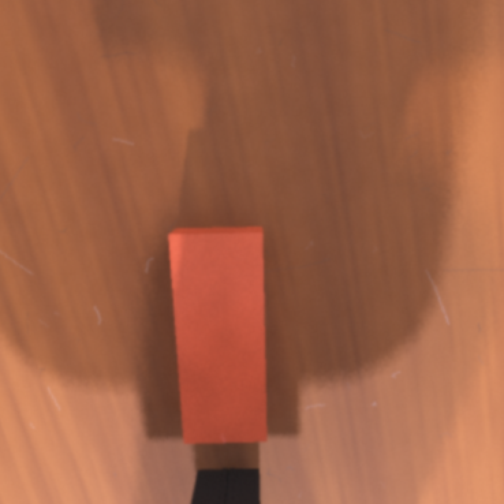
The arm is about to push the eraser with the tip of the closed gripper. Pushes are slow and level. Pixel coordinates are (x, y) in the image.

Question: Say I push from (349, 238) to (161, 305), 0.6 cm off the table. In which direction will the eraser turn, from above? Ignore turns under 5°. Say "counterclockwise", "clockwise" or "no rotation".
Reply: counterclockwise

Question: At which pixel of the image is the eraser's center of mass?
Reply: (222, 336)

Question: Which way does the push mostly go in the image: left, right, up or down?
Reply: left
